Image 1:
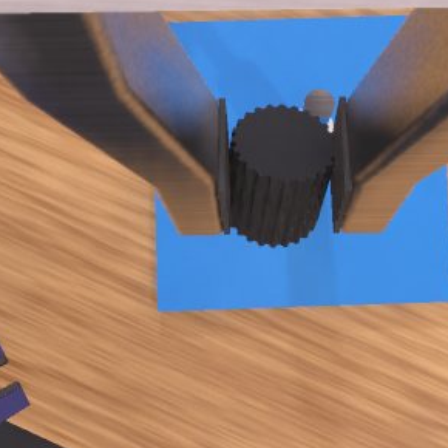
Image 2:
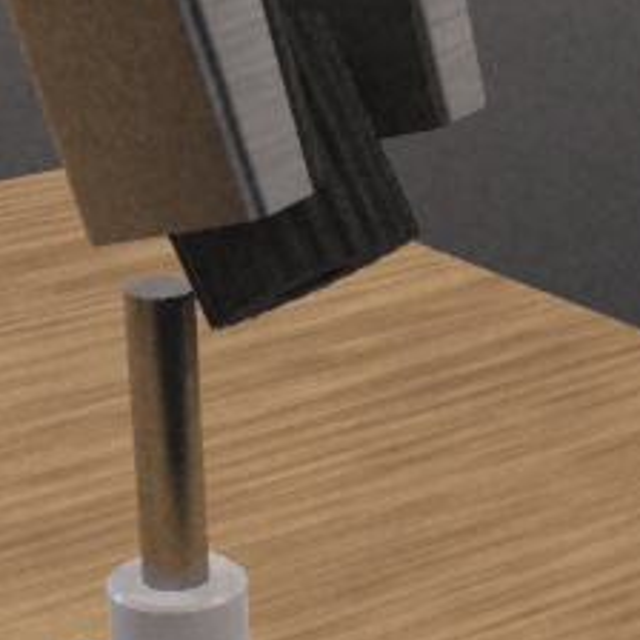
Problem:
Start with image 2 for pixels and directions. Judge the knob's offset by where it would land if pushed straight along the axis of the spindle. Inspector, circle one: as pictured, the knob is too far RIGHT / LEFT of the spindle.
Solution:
Right
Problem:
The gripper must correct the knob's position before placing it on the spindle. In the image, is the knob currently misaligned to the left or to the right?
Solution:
To the right
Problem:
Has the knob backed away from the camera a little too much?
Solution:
No
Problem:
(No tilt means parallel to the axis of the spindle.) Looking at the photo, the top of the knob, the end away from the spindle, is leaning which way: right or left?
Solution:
left
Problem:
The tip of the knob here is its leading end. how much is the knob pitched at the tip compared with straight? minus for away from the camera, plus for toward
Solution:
+24.3°
